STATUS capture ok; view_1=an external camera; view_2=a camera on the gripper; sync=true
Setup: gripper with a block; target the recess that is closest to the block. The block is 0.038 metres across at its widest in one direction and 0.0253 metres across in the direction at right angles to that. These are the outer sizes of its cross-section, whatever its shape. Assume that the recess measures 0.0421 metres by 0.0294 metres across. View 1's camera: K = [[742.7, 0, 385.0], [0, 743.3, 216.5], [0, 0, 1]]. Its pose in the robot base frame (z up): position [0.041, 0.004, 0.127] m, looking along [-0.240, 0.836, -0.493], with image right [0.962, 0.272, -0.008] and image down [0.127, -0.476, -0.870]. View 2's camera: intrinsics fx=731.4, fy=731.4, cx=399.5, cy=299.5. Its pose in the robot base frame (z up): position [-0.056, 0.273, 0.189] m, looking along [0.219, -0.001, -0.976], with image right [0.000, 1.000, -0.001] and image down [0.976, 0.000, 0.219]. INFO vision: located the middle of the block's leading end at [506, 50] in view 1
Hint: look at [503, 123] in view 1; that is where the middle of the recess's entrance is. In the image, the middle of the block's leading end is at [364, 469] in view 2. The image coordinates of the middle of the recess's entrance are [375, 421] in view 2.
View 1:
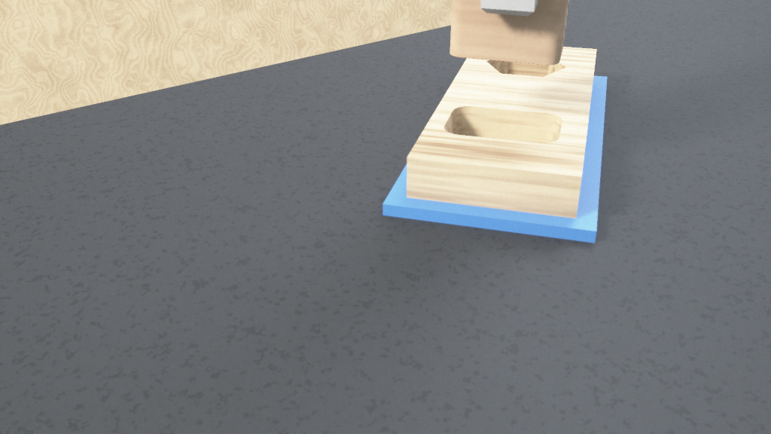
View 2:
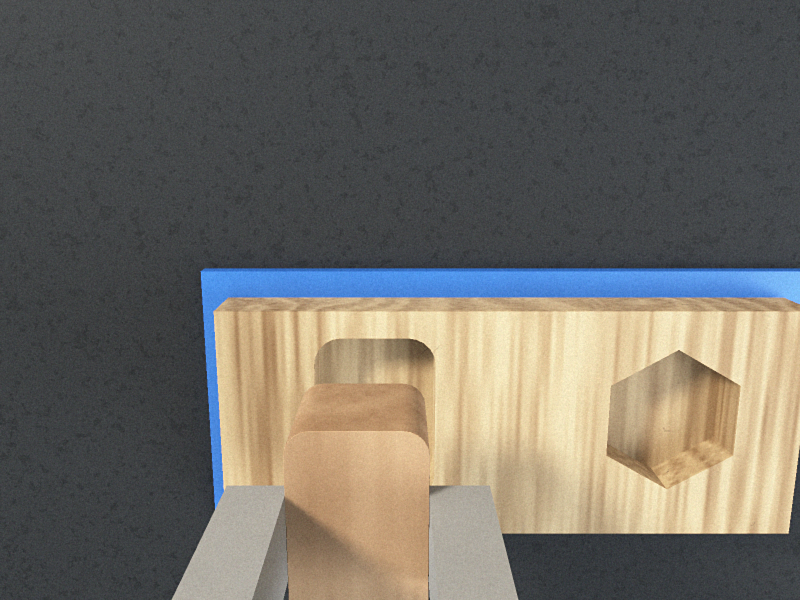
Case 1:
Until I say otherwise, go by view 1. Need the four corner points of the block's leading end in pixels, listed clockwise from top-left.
[460, 36], [563, 45], [558, 66], [447, 56]
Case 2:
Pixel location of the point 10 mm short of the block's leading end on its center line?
[509, 22]
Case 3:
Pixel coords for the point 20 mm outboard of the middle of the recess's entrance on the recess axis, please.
[507, 72]
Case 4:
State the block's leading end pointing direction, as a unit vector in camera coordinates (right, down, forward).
[0.00, 0.87, 0.49]
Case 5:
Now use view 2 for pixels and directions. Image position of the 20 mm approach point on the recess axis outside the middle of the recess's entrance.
[372, 455]
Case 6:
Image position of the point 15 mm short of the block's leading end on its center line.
[360, 506]
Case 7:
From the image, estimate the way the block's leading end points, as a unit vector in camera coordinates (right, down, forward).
[0.00, -0.23, 0.97]
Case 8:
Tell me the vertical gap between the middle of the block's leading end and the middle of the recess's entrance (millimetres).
28.3 mm
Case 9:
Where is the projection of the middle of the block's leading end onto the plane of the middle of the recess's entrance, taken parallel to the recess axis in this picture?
[369, 418]
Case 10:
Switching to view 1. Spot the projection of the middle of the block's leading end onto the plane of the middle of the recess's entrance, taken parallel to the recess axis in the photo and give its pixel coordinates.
[501, 124]
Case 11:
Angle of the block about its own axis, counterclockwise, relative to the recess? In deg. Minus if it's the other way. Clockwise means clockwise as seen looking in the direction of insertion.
0
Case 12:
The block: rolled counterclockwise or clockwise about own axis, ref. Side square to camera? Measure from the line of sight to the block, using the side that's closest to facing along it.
clockwise
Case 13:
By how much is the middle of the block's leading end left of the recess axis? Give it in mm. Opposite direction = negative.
0.8
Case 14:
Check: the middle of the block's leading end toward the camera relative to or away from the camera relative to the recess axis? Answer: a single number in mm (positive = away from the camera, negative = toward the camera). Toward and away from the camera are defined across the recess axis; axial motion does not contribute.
-1.3
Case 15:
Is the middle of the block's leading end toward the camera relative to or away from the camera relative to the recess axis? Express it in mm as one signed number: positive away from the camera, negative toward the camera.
-1.3
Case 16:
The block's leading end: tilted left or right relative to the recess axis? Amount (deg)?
left, 1°
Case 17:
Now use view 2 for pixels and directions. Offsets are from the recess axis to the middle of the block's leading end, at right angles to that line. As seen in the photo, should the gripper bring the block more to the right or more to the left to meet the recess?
It should bring it more to the right.
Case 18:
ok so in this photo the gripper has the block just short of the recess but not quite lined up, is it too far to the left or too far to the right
too far to the left
